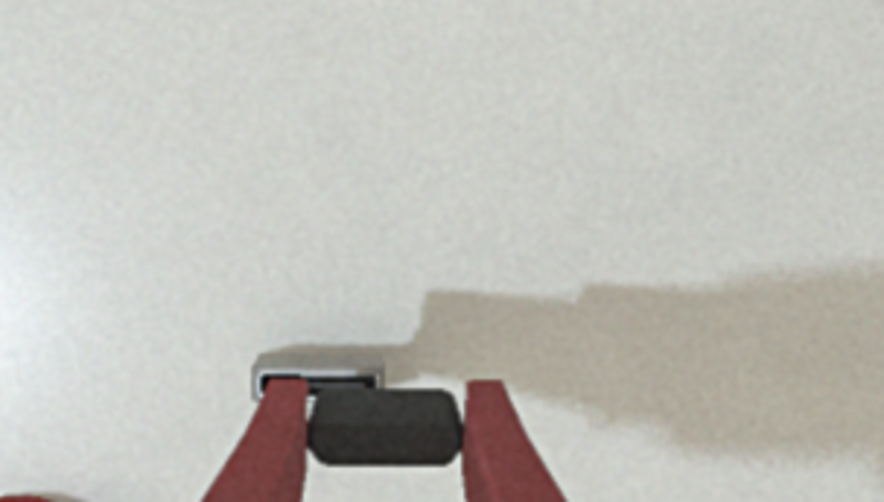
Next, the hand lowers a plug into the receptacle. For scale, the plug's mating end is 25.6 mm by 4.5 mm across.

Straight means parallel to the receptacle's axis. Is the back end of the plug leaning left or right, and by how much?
Left, 2.2°

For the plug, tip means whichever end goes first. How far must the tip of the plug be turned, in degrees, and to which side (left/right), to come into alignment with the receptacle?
2.2 degrees, left

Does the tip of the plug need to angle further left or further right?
Further left

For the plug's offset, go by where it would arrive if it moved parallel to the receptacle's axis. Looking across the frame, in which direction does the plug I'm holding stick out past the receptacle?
To the right.

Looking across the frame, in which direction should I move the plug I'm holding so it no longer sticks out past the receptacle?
To the left.
